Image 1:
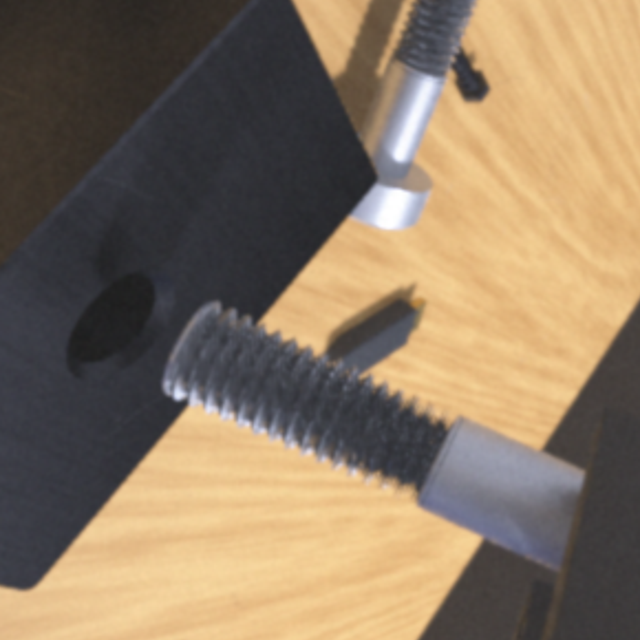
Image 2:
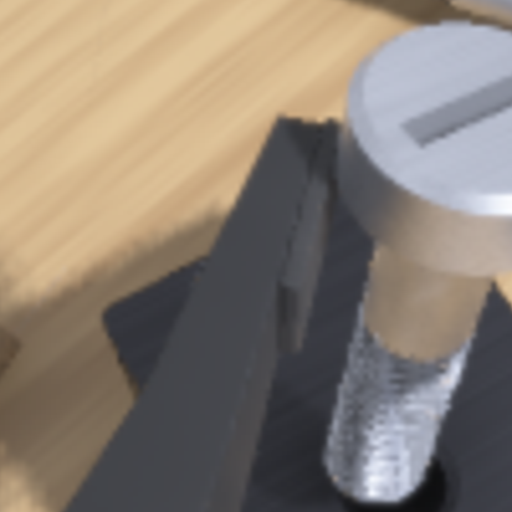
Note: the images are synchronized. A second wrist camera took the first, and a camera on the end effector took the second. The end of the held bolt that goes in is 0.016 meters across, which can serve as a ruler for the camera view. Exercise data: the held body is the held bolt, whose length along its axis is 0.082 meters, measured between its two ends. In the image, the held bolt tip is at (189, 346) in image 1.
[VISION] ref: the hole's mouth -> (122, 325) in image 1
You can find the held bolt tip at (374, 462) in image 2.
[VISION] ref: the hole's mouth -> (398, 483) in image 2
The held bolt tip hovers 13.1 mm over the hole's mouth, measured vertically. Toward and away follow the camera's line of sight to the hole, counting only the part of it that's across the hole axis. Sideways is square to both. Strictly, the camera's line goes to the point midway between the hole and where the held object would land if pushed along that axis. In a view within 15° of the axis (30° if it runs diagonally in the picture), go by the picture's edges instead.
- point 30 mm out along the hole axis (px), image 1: (266, 431)
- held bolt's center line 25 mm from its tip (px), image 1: (341, 415)
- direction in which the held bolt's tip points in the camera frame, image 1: [-0.90, -0.43, -0.06]
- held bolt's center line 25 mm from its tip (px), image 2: (399, 378)
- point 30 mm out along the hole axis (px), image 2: (412, 445)
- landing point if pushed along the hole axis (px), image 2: (370, 477)
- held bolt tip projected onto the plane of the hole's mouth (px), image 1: (127, 301)
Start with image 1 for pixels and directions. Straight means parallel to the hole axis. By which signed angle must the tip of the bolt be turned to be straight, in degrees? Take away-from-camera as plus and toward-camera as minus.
+15°
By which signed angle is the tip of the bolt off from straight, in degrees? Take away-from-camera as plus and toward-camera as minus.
-15°
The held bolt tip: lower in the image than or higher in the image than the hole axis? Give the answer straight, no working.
higher
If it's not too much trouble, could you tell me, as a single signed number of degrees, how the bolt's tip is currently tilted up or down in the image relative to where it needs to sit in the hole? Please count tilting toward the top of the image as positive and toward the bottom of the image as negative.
-12°
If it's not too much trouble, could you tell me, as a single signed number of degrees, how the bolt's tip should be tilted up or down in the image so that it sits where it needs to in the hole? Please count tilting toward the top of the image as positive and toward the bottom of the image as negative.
+12°
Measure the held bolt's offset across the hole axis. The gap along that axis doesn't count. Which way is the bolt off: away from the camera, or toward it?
toward
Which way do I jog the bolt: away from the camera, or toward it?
away
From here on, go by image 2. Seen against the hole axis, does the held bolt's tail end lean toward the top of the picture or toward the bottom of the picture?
up
